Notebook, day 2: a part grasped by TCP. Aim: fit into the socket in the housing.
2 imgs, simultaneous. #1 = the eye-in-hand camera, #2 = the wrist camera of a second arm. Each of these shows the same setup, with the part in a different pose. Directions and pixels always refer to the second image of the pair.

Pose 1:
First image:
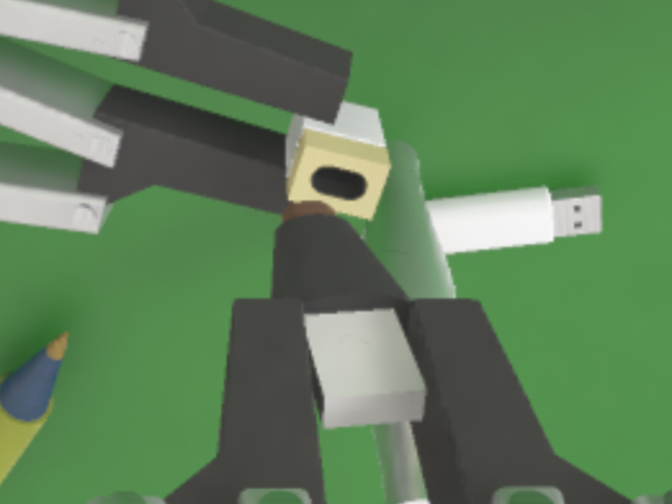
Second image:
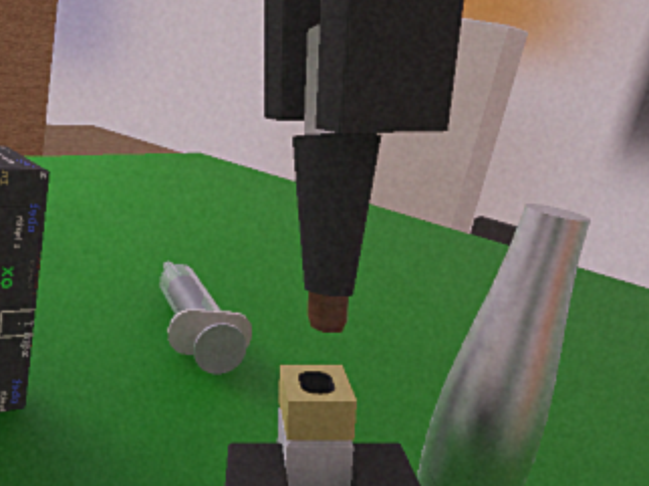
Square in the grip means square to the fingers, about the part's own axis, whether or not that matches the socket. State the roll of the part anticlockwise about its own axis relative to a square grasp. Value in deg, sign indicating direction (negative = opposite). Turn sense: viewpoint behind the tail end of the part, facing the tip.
0
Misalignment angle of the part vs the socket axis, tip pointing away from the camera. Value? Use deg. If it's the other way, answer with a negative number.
-9
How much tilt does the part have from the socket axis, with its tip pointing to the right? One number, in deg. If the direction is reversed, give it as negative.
+1
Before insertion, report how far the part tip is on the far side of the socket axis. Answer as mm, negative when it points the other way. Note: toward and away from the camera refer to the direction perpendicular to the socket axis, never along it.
-6.1
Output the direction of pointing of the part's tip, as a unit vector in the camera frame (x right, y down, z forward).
[-0.01, 0.98, 0.20]
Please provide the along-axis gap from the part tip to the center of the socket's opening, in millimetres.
11.7 mm

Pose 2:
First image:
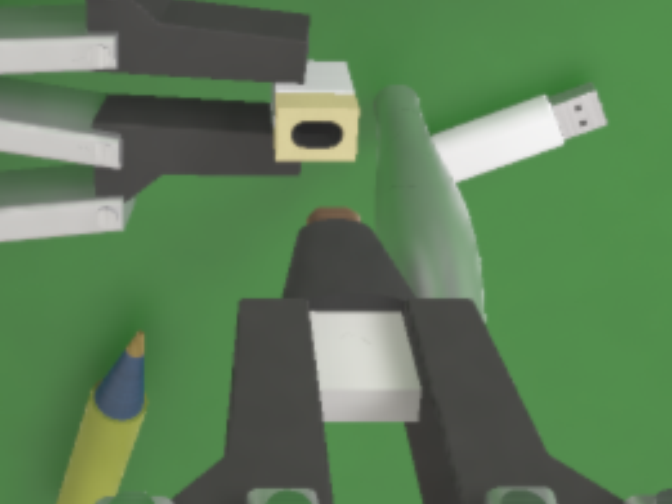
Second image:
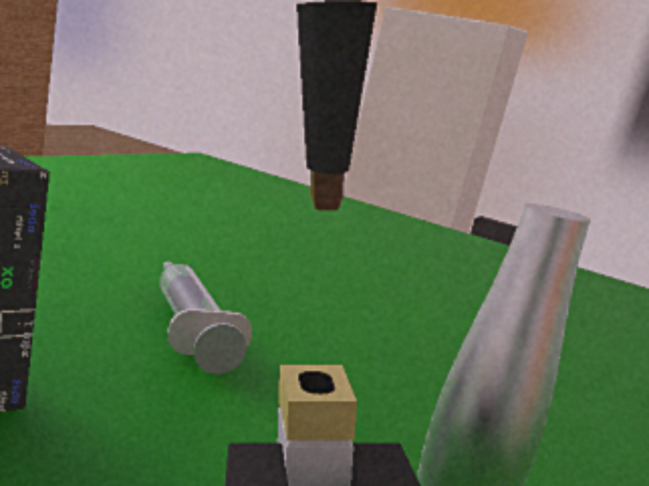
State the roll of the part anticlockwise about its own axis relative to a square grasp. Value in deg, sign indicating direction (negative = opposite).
0
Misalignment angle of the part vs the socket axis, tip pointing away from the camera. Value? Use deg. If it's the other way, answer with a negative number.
0
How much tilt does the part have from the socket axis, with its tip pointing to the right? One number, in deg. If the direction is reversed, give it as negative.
0
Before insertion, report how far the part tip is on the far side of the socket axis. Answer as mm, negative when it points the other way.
0.0
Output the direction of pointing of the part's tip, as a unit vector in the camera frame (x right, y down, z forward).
[0.00, 0.94, 0.35]
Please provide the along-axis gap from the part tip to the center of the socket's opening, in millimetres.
29.3 mm
